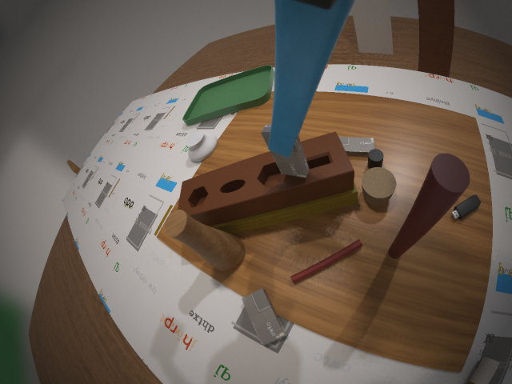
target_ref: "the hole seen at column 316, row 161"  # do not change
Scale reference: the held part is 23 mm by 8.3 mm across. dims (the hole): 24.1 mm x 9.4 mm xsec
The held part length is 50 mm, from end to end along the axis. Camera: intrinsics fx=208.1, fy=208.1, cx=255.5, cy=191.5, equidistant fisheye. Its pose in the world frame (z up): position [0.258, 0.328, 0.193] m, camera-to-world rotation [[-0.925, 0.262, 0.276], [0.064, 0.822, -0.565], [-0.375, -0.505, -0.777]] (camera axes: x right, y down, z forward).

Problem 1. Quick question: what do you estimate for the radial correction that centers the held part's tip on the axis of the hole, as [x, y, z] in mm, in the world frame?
[-19.7, -7.1, 0.0]
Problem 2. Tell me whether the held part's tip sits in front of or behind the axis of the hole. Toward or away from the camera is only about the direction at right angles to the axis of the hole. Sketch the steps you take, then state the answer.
Lower end at (295, 172), hole at (316, 161)
Gap along the axis ≈ 2.4 mm
Pushed straight in, it lands at (296, 173)
Its miss has a component of 6.0 px toward the viewer
Scale that way ≈ 0.91 px/mm
Offset = 6.0 / 0.91 = 6.6 mm
Final answer: In front
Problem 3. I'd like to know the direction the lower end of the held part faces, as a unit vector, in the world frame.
[0.00, 0.00, -1.00]
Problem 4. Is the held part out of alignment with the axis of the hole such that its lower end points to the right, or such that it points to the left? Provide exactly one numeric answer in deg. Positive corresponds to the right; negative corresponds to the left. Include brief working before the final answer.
Lower end at (295, 172)
10 mm back along its center line: (292, 165)
If it were straight, that would be at (292, 165)
The difference has a component of 0.0 px to the left
At about 1.23 px/mm, that's 0.0 / 1.23 = 0.0 mm
Its back end leans asin(0.0 / 10) = 0° that way
Final answer: 0
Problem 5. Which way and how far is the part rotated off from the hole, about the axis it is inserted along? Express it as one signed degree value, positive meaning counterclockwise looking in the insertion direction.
-30°
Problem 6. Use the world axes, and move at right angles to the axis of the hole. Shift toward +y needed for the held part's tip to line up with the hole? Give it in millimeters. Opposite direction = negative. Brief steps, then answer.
Move to the right ≈ 19.9 mm, along [-1.00, -0.03, 0.00]
Move away from the viewer ≈ 6.6 mm, along [0.03, -1.00, 0.00]
y: 19.9 × -0.03 + 6.6 × -1.0 = -7.2 mm
Final answer: -7.2
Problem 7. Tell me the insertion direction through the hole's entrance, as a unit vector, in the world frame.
[0.00, 0.00, -1.00]
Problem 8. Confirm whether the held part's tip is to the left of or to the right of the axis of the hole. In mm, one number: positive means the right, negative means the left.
-19.9
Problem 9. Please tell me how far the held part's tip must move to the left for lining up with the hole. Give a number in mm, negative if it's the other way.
-19.9
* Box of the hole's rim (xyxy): [301, 153, 330, 169]
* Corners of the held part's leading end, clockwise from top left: (285, 167), (308, 170), (306, 177), (282, 173)
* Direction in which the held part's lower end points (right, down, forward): [0.38, 0.50, 0.78]
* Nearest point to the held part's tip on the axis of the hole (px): (315, 159)
